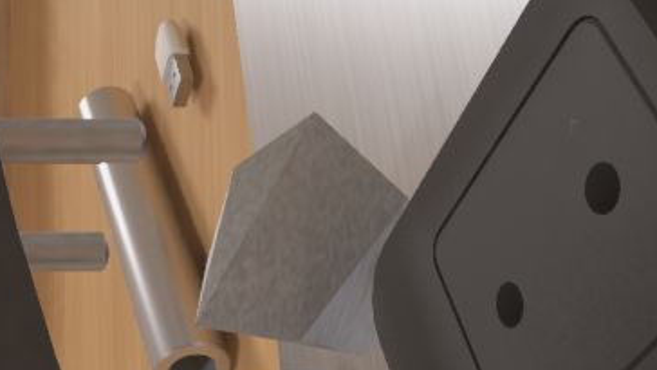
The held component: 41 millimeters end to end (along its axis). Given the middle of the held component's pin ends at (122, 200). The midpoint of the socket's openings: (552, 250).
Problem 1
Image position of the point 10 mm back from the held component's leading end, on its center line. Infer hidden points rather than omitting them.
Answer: (25, 200)
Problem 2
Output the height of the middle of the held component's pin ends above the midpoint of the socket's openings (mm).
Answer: 42.4 mm
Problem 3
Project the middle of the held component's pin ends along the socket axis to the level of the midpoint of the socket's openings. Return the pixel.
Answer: (531, 197)
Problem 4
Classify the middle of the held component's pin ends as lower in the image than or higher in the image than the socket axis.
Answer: higher
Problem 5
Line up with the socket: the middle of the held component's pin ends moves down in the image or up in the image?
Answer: down
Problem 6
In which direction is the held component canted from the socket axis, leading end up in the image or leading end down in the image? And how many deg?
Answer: down, 0.2°
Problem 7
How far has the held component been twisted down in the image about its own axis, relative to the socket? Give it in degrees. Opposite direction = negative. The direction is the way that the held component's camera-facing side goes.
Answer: 3.6
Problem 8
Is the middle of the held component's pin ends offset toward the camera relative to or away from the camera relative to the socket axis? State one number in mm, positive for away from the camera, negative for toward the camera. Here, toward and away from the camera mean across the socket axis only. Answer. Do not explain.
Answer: 3.5
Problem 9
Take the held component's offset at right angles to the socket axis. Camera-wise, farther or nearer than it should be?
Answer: Farther
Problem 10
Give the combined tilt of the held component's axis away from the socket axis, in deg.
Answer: 0.3°
